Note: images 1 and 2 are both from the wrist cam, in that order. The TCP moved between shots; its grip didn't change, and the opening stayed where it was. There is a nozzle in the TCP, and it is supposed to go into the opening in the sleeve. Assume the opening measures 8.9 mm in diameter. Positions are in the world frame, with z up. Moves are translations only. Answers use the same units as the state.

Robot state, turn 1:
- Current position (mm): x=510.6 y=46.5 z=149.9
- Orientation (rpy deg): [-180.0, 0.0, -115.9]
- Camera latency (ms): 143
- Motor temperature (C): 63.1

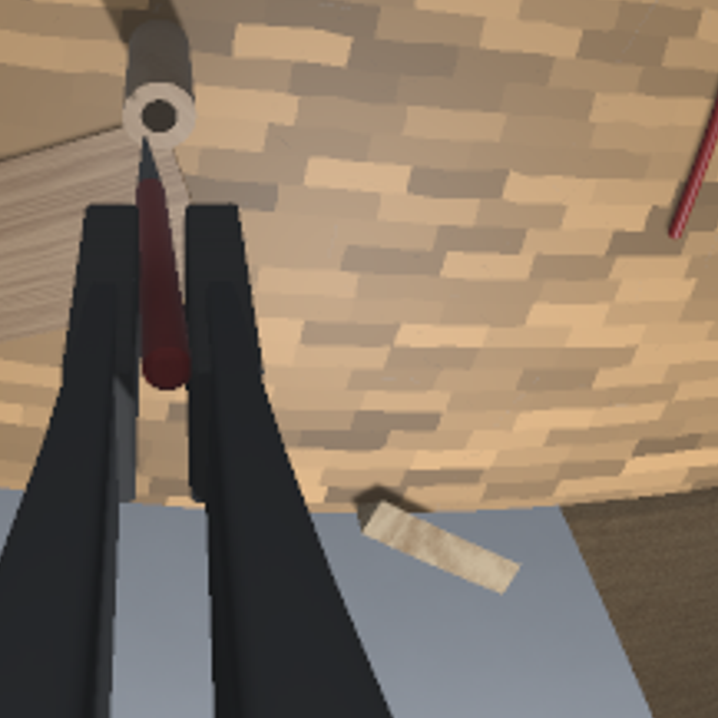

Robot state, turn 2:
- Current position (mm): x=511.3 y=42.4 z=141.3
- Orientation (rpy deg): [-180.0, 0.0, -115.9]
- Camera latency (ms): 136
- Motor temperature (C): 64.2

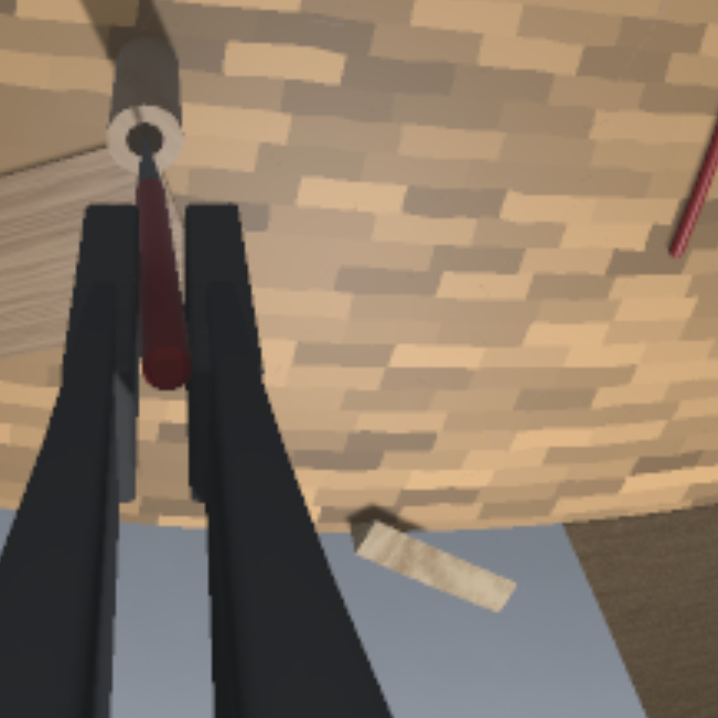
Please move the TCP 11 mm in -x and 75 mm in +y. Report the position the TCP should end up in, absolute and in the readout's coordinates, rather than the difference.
x=500.3 y=117.4 z=141.3
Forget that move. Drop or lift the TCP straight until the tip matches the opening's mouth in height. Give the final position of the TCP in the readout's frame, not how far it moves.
x=511.3 y=42.4 z=141.0
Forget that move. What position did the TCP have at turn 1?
x=510.6 y=46.5 z=149.9
